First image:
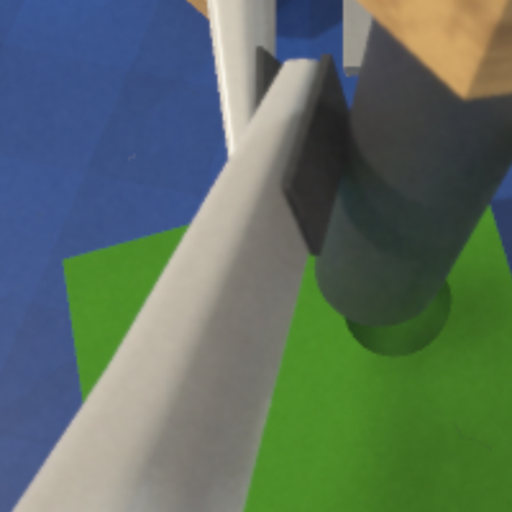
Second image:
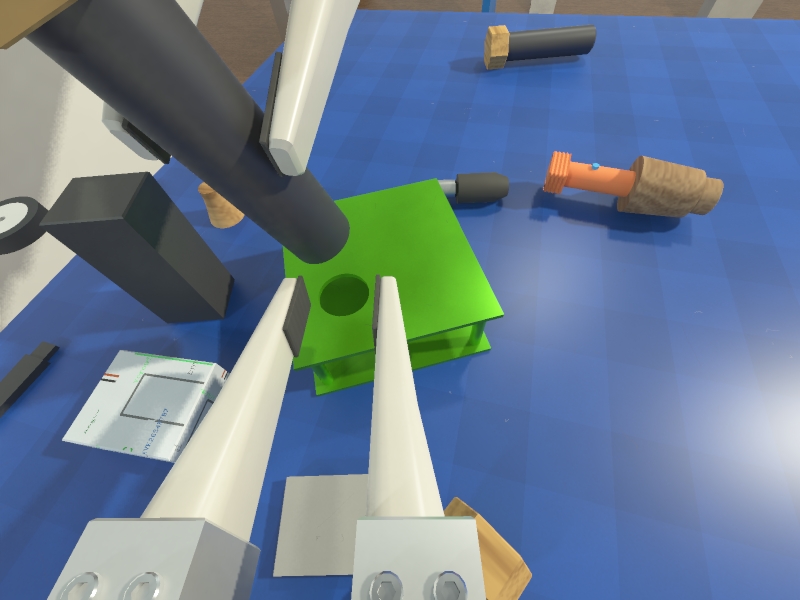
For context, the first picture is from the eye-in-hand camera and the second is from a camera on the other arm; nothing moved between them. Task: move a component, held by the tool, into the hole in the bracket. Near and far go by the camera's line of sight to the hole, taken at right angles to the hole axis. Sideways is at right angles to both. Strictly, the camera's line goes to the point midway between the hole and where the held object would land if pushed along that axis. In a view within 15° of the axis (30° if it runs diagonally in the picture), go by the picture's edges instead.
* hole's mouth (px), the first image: (397, 301)
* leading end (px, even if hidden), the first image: (379, 268)
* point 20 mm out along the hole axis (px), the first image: (387, 283)
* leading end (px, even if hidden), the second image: (323, 238)
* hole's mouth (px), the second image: (343, 294)
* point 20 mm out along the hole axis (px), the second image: (332, 261)
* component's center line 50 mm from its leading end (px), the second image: (187, 101)
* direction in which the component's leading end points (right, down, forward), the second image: [0.31, 0.35, 0.89]
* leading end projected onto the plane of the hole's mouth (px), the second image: (344, 294)
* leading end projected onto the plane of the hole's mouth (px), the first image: (396, 300)
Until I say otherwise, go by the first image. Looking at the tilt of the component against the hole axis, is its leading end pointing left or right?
left
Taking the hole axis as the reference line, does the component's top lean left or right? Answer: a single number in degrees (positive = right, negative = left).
13
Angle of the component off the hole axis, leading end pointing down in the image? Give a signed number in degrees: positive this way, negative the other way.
12
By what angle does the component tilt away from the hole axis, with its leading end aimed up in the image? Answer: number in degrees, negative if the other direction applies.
-12
